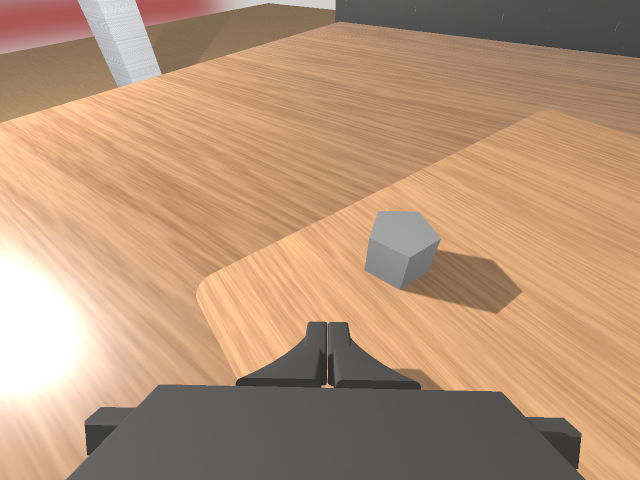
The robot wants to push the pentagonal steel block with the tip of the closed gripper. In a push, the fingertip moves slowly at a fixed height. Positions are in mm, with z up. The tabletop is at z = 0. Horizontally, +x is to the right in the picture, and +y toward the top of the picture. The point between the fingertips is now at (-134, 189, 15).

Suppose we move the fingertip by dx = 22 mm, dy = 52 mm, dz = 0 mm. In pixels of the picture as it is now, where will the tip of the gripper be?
(365, 245)

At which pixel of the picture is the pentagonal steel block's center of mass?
(398, 247)

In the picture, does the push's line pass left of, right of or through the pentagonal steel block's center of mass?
Left of it

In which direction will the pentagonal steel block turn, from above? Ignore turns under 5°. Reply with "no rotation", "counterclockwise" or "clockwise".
clockwise
